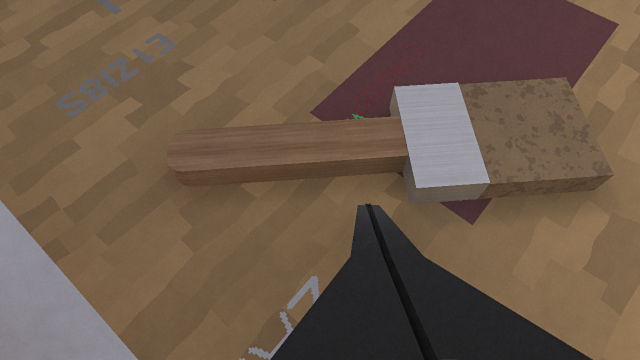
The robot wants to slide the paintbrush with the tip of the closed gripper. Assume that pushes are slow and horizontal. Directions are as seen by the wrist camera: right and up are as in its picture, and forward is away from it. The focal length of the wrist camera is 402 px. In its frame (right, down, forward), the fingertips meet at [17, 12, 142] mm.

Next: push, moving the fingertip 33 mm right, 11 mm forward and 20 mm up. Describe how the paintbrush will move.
It slides, and turns counterclockwise by about 10° (seen from above).
